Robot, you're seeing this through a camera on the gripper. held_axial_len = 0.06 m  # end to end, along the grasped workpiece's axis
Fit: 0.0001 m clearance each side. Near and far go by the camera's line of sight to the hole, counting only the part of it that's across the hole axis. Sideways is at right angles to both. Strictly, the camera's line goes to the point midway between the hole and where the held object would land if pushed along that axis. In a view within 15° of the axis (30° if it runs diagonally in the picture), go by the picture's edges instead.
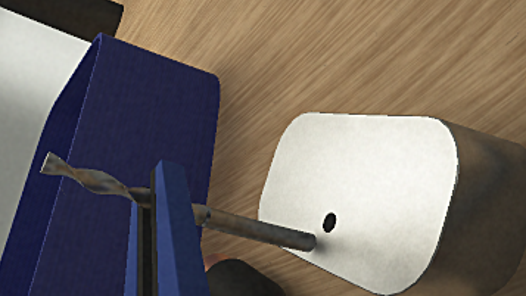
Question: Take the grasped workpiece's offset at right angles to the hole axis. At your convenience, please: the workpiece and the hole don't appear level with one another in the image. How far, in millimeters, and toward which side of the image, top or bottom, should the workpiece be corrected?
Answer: Toward the top, 5 mm

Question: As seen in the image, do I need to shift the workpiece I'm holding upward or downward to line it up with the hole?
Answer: upward

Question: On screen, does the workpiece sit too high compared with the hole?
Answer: No

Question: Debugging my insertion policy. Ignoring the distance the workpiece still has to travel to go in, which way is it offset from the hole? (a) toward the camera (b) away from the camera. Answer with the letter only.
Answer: b

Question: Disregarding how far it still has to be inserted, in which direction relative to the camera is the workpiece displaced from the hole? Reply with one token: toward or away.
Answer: away

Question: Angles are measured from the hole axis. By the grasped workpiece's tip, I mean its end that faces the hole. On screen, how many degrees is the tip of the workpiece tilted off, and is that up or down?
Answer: 2°, down
